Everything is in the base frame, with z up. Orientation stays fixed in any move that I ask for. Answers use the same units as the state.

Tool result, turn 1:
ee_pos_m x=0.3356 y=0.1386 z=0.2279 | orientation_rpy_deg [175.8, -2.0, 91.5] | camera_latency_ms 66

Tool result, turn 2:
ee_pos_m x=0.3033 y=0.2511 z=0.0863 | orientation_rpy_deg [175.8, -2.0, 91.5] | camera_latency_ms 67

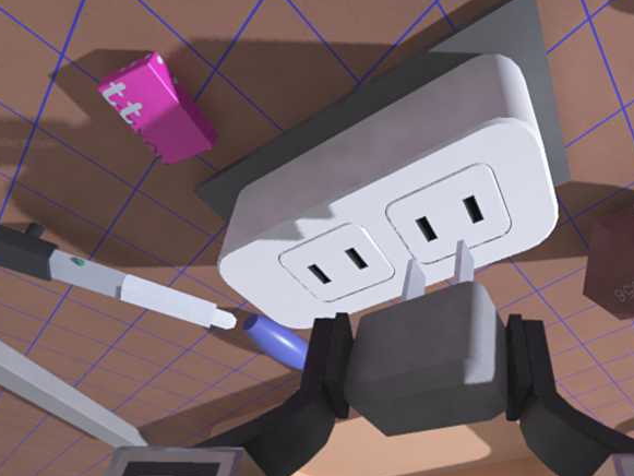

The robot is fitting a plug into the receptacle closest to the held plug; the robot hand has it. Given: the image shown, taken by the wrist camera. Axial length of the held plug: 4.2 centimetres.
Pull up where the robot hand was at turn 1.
x=0.3356 y=0.1386 z=0.2279
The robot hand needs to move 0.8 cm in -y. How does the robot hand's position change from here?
x=0.0000 y=-0.0080 z=0.0000
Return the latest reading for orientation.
[175.8, -2.0, 91.5]
